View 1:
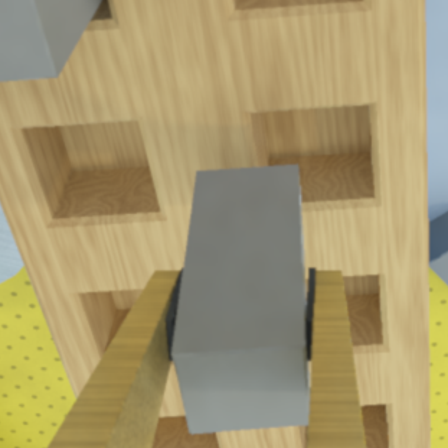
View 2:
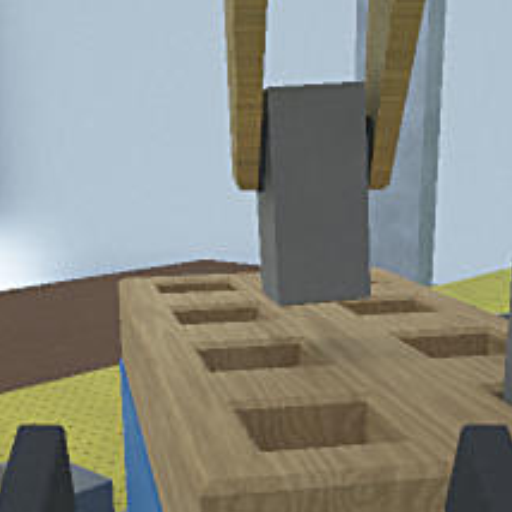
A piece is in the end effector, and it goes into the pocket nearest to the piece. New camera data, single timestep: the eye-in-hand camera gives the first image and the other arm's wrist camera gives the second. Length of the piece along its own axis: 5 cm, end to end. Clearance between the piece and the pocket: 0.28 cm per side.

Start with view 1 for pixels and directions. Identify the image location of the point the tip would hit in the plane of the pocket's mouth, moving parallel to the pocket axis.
(256,168)
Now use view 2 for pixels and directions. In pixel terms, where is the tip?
(314,296)
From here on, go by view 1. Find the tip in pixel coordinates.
(252,204)
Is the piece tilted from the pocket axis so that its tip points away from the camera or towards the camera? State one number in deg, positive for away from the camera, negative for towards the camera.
-1.4
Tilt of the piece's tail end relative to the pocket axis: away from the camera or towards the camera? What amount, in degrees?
1.4° away
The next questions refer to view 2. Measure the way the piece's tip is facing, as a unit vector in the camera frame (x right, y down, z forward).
[0.07, 0.96, 0.26]
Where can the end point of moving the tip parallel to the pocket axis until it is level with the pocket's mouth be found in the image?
(313,348)
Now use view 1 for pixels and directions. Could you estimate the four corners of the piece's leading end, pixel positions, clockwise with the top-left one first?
(199,171), (296,164), (301,235), (210,241)
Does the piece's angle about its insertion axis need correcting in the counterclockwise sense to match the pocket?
Yes.
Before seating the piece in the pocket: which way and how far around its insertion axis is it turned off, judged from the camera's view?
clockwise 2.3°
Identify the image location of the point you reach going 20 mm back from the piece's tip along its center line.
(249,269)
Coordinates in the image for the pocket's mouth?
(314,161)
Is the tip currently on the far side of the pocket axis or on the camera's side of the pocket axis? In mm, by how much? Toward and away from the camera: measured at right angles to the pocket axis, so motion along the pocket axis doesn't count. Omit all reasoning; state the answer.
3.5 mm to the far side
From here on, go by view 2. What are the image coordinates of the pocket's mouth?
(259,352)
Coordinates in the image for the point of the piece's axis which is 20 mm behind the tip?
(310,215)
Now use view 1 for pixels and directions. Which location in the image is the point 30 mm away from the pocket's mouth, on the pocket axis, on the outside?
(313,247)
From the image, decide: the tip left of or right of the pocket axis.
Left
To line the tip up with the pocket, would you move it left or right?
Right
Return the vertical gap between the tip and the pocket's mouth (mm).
13.4
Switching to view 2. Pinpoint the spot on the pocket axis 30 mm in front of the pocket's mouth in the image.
(258,232)
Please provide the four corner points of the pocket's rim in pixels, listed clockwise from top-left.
(196,343), (299,337), (329,363), (213,370)
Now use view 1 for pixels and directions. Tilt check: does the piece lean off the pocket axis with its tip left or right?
Left
